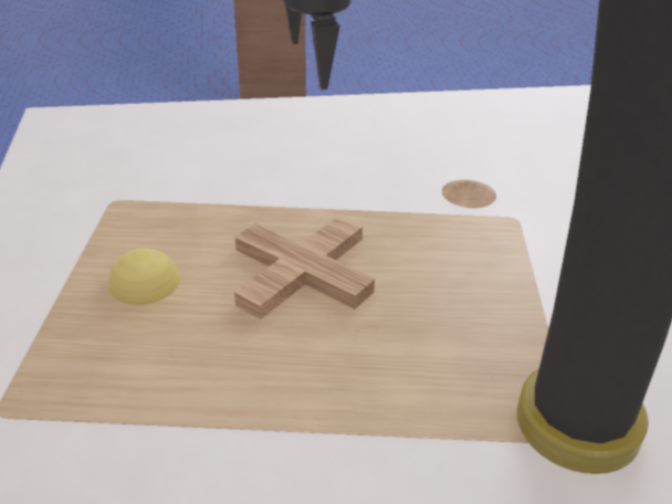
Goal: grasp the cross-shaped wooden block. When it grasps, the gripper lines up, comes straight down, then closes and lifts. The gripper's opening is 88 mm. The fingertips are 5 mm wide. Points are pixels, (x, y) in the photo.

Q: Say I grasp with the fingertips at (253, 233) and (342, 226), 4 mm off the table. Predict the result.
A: A finger hits the cross-shaped wooden block on the way in.
